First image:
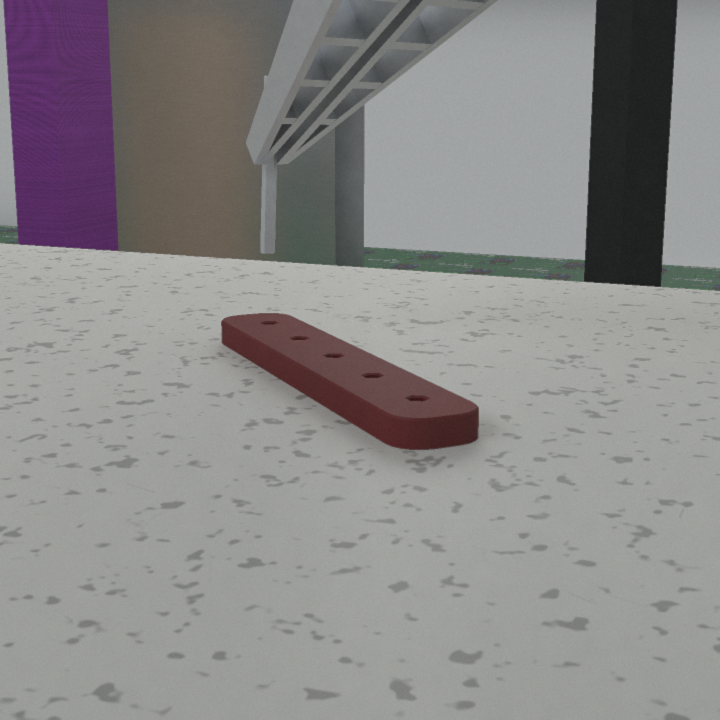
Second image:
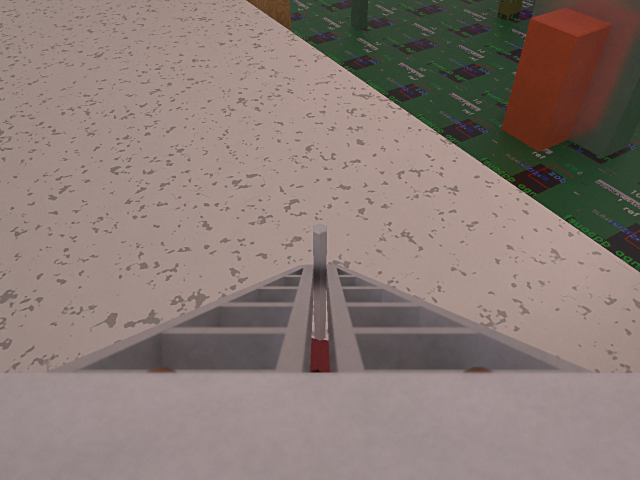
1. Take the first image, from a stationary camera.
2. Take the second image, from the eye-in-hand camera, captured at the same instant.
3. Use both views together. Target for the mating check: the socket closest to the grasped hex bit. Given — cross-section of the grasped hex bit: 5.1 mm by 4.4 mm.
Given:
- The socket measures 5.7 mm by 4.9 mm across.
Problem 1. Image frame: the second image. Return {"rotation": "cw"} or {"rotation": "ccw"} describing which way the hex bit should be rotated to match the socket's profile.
{"rotation": "cw"}

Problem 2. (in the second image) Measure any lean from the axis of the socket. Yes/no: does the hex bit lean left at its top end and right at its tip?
no

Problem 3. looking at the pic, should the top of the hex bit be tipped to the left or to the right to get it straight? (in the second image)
left

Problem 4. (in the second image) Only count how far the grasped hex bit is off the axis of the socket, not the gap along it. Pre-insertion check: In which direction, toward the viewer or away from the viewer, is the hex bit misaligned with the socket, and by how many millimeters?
Away from the viewer, 4 mm

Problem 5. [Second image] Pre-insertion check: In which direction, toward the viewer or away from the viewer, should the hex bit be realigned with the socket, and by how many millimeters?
Toward the viewer, 4 mm

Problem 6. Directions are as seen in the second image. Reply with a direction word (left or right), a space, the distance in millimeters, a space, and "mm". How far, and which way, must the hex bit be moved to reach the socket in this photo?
left 2 mm

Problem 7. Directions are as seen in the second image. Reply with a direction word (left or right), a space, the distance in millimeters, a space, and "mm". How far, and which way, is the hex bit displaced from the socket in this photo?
right 2 mm
